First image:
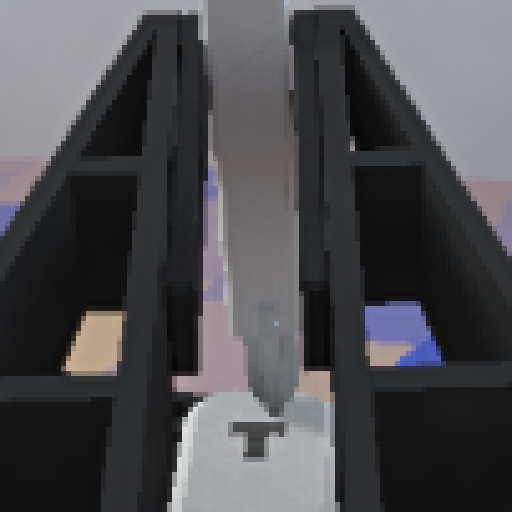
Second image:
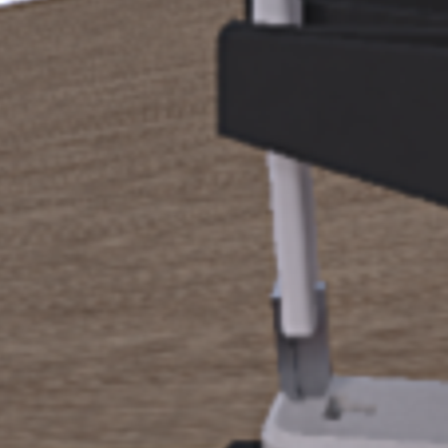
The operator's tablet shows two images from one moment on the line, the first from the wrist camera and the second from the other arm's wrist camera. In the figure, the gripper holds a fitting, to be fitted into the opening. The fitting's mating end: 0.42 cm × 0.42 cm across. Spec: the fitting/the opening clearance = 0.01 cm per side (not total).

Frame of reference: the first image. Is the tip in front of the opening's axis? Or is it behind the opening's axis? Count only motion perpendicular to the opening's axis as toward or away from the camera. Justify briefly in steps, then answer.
The first image: tip at (275, 406), opening at (256, 440)
The second image: tip at (309, 395), opening at (351, 407)
Let g be the gap along the axis, d the offset away from the first image's camera, and s the offset to the right in the first image
s ≈ 1.6 mm
In the first image it looks 2.6 mm out along the axis: 0.78 g + 0.63 d = 2.6
In the second image it looks -3.7 mm across the axis (right is positive): -0.99 d + 0.12 s = -3.7
Solving: g = 0.2 mm, d = 3.9 mm
=> behind
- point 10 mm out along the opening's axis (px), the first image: (253, 337)
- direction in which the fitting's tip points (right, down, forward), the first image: [0.05, 0.89, 0.45]
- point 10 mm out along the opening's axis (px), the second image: (346, 304)
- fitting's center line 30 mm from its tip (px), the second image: (282, 63)
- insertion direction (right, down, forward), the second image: [0.00, 0.84, 0.54]
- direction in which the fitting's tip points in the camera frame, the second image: [0.01, 0.82, 0.57]
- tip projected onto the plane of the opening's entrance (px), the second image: (309, 397)
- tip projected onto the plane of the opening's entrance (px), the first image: (275, 408)
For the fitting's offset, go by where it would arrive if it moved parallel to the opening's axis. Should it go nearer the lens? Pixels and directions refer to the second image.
Yes
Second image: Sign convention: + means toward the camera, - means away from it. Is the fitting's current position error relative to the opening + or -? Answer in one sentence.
The error is -.
